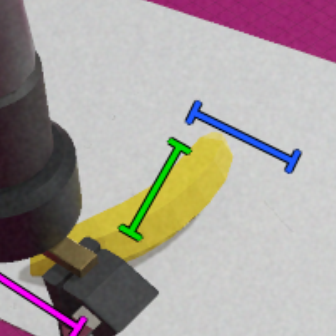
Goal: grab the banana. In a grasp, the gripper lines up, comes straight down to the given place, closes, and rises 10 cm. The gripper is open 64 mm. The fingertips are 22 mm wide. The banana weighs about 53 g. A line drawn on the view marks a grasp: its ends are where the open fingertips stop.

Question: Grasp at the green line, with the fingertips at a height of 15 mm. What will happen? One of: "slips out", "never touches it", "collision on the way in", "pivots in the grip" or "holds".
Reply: collision on the way in
